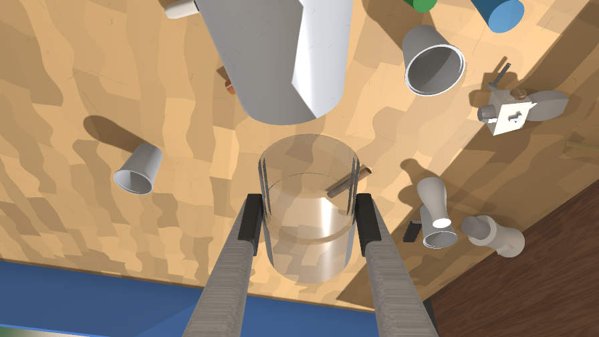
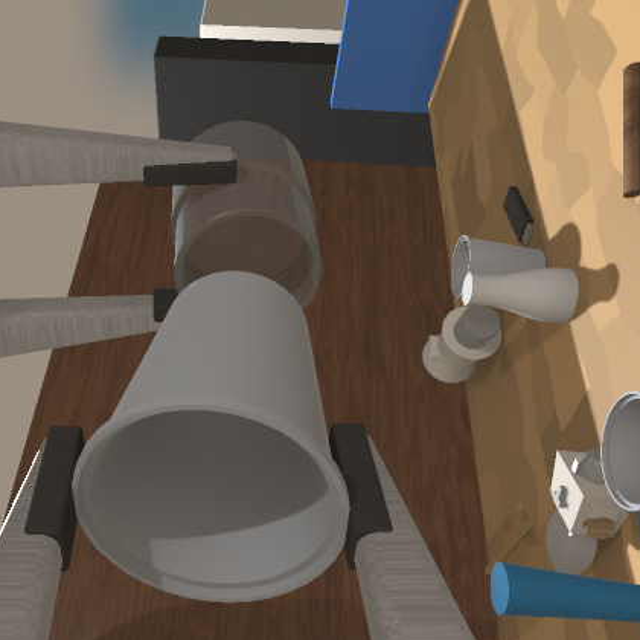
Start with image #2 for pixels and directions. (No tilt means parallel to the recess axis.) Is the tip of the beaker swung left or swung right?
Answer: It's swung right.
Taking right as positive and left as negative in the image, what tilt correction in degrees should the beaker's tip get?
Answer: -7°
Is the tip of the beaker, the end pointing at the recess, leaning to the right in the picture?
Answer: Yes
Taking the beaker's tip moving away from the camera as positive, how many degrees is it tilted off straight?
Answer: 6°
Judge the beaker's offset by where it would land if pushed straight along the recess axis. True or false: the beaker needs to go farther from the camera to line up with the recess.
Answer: True
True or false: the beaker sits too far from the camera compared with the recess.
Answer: False
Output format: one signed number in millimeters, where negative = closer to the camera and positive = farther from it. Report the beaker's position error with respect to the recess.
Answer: -5
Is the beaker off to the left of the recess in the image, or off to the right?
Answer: It's off to the left.
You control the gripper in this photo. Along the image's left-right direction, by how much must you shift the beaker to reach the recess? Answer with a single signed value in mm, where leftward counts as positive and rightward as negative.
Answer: -4 mm
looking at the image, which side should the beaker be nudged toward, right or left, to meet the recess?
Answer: right
